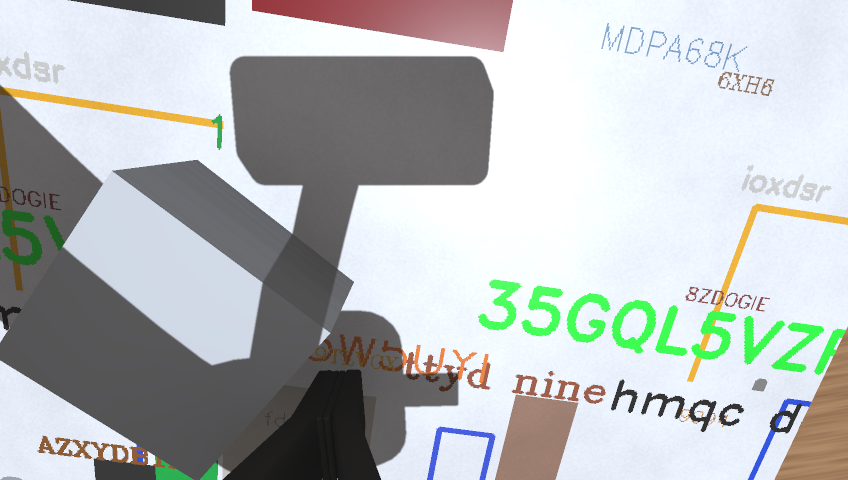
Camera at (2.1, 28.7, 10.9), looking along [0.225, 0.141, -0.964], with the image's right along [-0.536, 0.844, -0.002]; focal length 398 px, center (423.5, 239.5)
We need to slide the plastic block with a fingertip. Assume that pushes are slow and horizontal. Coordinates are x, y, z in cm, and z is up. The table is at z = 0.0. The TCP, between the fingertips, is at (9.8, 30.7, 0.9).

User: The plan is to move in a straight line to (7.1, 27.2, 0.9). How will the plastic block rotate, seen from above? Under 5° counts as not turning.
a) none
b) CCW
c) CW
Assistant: b
